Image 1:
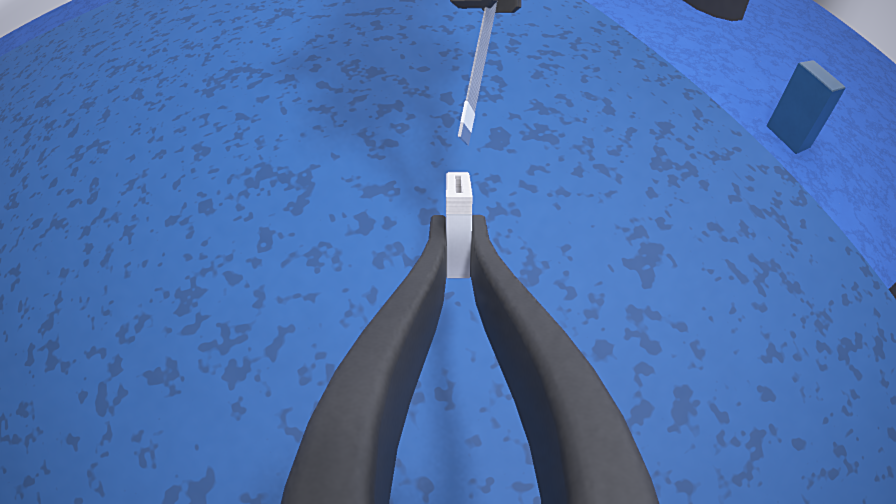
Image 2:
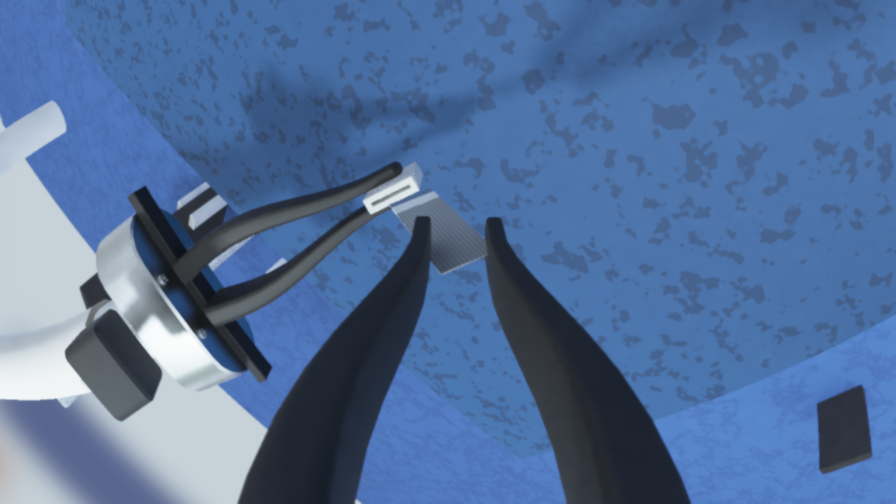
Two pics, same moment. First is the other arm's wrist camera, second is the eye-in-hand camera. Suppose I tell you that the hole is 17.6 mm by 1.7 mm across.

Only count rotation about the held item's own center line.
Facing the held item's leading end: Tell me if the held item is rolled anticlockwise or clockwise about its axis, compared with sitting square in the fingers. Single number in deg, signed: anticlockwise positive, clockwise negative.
-15.7
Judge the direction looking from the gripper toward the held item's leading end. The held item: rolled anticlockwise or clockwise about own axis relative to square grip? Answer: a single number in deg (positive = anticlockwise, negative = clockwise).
15.7
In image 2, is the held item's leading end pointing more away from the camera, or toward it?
away
